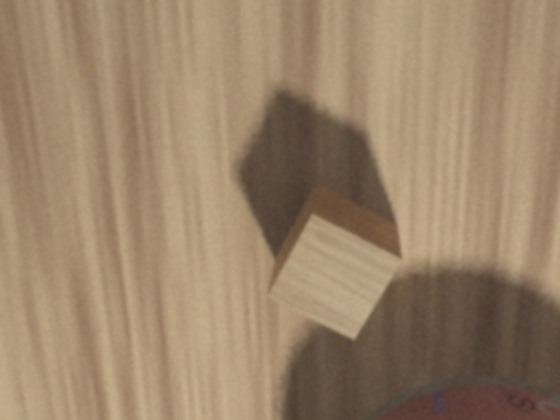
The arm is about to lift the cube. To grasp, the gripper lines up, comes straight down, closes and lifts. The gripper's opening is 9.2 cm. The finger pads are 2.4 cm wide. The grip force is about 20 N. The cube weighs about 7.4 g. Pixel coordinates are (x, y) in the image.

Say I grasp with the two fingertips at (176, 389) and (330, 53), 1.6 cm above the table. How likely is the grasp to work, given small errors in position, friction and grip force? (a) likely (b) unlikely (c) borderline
c
